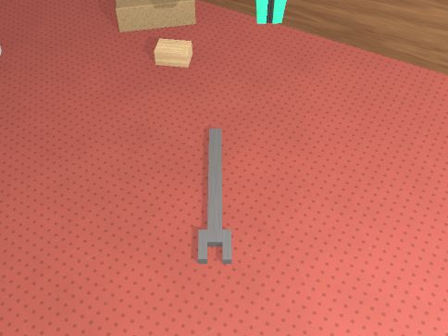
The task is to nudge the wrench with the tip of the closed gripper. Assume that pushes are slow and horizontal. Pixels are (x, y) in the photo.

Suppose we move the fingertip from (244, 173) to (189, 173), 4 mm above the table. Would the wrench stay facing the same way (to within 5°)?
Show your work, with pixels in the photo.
In the photo, it goes mostly left.
The center of mass is at (215, 195).
The push's line passes above the center of mass.
Pushing left, above the center of mass, turns it counterclockwise.
Answer: No
